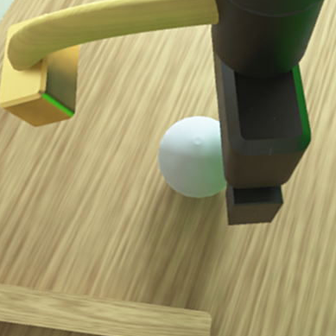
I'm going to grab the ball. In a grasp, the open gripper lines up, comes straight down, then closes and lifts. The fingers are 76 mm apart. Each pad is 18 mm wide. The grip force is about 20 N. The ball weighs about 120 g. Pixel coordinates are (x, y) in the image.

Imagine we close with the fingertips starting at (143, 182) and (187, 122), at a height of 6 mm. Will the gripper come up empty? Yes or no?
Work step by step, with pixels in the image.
Way in: clear.
The fingers overlap it by 52 mm from their tips.
They meet a corner or a slope.
That's too steep for friction to hold.
Answer: Yes
